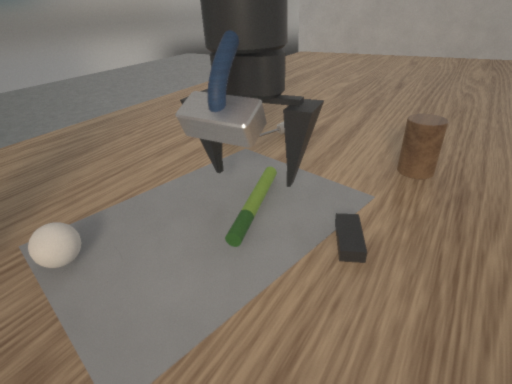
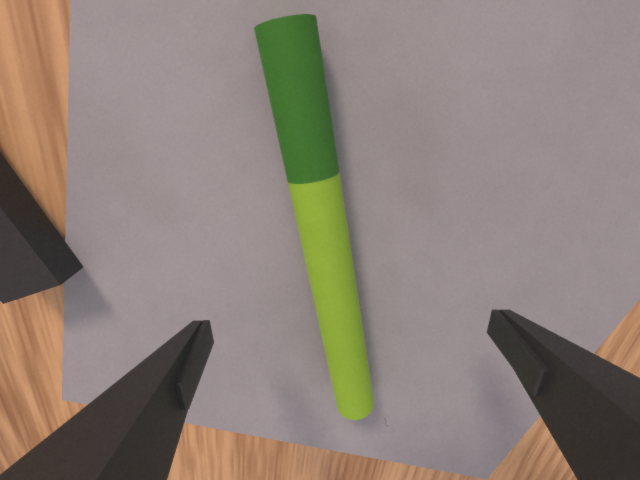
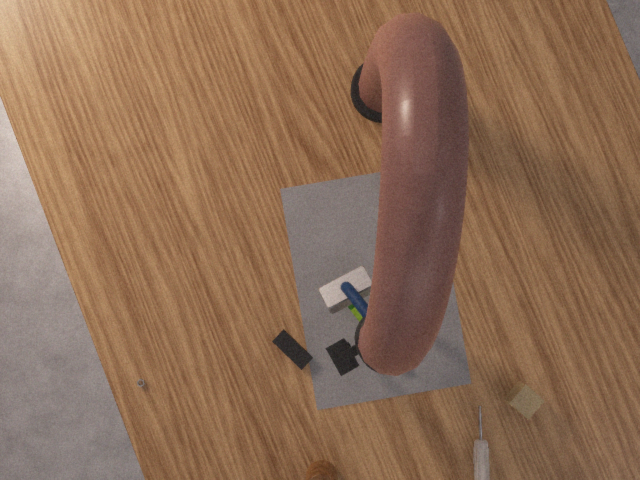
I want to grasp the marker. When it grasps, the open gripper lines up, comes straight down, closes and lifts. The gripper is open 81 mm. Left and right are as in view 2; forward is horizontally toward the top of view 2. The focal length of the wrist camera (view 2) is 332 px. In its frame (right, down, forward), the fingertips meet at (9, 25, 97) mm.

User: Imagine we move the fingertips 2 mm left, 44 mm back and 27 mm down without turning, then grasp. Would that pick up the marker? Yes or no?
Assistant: Yes

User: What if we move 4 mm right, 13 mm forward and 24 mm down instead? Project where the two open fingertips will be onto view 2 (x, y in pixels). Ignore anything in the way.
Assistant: (238, 252) and (473, 244)

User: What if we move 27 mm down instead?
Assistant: (232, 282) and (452, 274)

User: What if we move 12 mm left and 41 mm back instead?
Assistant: (192, 426) and (429, 417)

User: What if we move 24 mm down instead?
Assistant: (230, 286) and (455, 278)
